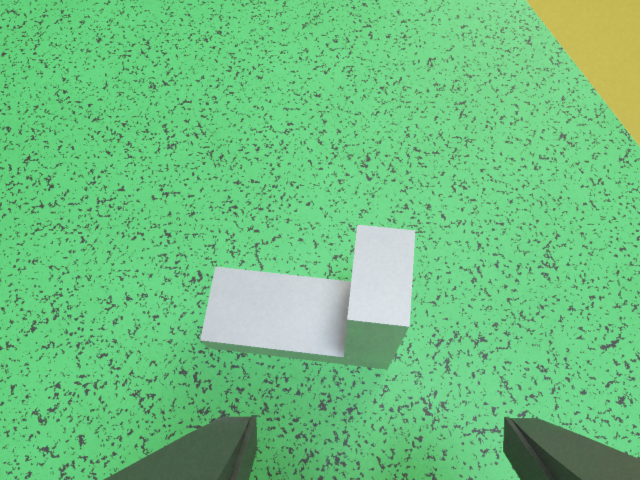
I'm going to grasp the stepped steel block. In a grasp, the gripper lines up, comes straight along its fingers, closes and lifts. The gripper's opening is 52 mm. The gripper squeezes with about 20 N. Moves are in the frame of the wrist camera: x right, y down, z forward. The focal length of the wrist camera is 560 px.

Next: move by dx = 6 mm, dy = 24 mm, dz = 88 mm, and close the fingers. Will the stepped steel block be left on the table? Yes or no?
Yes

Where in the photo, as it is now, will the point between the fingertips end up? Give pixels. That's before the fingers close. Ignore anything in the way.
[371, 415]

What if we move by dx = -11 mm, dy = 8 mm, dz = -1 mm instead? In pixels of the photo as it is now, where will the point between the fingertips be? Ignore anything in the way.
[326, 471]

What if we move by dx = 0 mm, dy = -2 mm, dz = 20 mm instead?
[370, 396]

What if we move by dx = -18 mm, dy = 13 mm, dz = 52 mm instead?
[302, 417]

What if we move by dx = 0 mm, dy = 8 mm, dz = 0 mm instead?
[379, 469]

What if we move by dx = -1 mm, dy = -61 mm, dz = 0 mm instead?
[375, 144]

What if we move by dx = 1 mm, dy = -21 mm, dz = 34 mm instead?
[369, 314]

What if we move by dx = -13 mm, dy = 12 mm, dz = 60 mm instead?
[318, 406]
